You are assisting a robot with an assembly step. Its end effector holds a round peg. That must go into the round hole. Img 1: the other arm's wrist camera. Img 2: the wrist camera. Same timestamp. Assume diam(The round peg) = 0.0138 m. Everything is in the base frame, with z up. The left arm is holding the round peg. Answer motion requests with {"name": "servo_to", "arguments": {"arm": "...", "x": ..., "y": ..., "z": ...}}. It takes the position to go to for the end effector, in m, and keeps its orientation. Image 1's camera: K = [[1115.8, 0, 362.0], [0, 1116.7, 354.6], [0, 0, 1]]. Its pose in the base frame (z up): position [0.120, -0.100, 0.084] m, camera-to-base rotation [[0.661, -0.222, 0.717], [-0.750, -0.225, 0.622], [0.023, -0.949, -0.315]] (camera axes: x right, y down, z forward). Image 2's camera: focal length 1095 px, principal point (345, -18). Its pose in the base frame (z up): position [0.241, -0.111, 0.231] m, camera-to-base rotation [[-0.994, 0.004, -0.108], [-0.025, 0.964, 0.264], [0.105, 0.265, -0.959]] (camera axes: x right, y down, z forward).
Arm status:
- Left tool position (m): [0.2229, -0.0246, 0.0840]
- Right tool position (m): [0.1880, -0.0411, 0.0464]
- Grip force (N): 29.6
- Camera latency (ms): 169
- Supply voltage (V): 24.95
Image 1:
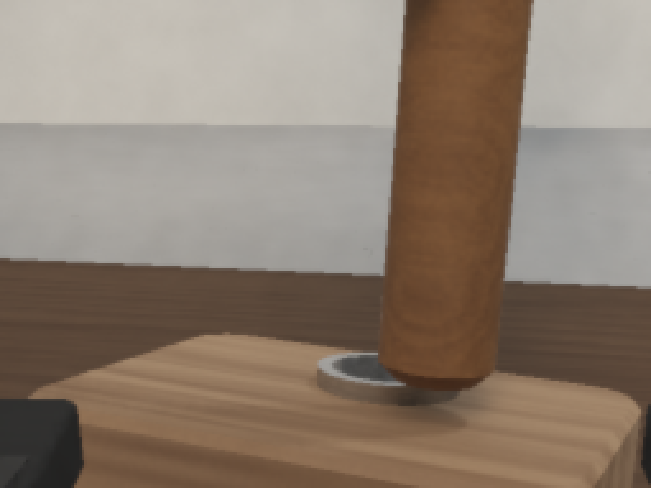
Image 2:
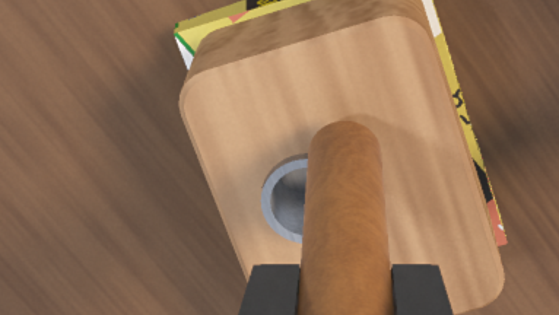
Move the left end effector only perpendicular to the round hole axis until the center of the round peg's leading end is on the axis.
{"name": "servo_to", "arguments": {"arm": "left", "x": 0.2296, "y": -0.0122, "z": 0.0828}}
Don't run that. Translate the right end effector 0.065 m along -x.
{"name": "servo_to", "arguments": {"arm": "right", "x": 0.1230, "y": -0.0411, "z": 0.0464}}
